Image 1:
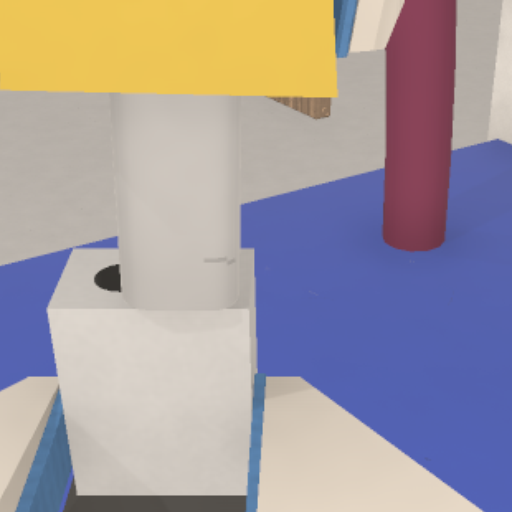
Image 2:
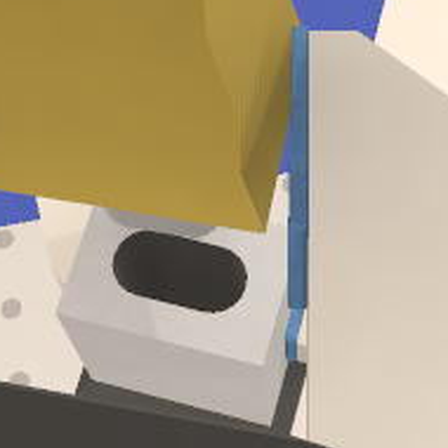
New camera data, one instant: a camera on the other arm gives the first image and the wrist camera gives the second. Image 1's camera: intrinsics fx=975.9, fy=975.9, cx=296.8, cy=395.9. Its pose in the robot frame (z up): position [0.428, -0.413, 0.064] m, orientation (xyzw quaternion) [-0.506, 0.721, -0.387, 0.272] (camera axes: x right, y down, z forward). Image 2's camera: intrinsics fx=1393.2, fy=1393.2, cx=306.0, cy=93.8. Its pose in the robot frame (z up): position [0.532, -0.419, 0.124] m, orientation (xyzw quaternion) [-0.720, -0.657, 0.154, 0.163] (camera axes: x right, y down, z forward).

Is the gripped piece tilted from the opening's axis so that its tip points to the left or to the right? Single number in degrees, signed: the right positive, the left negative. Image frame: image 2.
3
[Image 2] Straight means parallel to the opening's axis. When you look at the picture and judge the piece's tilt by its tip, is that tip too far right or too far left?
The tip is too far right.
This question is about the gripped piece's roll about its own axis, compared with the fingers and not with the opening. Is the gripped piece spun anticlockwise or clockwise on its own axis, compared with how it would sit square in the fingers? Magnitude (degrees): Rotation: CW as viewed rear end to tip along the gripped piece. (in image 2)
Clockwise, 11°
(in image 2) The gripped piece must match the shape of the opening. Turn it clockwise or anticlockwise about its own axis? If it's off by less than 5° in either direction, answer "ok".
ok
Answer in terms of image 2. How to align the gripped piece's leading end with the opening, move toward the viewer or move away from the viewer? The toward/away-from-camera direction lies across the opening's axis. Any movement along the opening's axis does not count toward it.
Toward
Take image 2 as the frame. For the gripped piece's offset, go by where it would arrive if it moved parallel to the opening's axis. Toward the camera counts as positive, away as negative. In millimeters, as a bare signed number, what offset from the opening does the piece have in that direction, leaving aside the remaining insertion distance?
-5
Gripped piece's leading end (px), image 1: (180, 298)
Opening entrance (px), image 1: (156, 277)
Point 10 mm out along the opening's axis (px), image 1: (145, 157)
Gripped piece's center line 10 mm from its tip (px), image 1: (177, 173)
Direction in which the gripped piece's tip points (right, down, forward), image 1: [-0.04, 0.84, 0.54]
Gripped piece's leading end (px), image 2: (164, 207)
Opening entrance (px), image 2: (179, 270)
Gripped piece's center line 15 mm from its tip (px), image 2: (130, 124)
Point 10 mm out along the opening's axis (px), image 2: (166, 221)
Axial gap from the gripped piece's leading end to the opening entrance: 0.000 m
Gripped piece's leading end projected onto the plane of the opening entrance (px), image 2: (165, 209)
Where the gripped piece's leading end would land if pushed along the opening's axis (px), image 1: (181, 302)
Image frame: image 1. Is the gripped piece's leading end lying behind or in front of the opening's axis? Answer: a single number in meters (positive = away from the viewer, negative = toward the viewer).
-0.005
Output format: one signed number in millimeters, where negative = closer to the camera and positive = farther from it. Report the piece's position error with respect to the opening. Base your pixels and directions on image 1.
-5
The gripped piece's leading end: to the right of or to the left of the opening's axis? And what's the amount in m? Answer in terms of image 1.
Right, 0.002 m
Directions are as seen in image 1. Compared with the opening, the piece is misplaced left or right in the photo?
Right
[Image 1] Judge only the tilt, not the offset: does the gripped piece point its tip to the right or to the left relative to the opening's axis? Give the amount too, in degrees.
Left, 3°
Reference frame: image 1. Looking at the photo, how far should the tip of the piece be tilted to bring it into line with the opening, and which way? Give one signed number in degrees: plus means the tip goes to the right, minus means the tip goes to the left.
3°
